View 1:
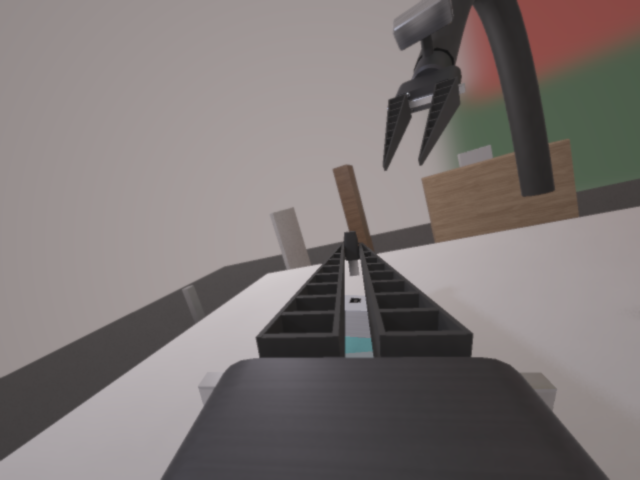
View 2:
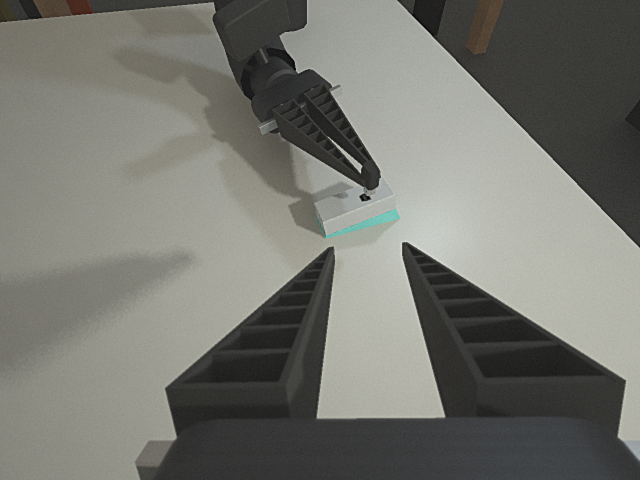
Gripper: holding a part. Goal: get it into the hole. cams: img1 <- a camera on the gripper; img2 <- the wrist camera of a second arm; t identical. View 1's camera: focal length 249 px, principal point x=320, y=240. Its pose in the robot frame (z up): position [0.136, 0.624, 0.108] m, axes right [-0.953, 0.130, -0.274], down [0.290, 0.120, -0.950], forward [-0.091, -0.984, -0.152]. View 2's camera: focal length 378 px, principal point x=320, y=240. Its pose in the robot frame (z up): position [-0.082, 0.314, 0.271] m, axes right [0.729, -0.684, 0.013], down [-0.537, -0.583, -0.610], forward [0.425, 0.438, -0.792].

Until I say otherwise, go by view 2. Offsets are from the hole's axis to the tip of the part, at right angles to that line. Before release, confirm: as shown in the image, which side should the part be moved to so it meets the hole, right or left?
Left

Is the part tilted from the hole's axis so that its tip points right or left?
Left

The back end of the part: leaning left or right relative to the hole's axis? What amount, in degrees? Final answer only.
5 degrees right

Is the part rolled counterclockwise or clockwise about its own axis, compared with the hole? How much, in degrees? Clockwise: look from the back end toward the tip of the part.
Unclear from this view: probably between 12 degrees clockwise and 22 degrees counterclockwise. A closer look or another angle would help.

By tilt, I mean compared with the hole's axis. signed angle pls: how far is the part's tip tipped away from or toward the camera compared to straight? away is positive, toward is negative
+6°

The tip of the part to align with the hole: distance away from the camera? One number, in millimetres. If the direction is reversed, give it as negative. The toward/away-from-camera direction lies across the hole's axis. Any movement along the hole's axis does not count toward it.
8.5
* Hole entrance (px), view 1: x=355, y=300
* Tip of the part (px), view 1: x=354, y=274
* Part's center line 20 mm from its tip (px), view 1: x=351, y=248
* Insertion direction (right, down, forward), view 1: [0.10, 0.97, 0.21]
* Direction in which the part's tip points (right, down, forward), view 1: [0.12, 0.99, 0.08]
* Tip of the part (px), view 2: x=368, y=192
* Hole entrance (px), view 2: x=364, y=197
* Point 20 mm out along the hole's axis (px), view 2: x=363, y=181
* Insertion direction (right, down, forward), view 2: [0.16, 0.55, 0.82]
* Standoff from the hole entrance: 16.2 mm
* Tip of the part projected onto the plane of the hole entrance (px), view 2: x=369, y=204
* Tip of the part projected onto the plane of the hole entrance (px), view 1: x=356, y=294

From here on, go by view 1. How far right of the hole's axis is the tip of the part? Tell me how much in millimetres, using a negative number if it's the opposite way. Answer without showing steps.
0.9

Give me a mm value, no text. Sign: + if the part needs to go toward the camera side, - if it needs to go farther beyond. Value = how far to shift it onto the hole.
9.2
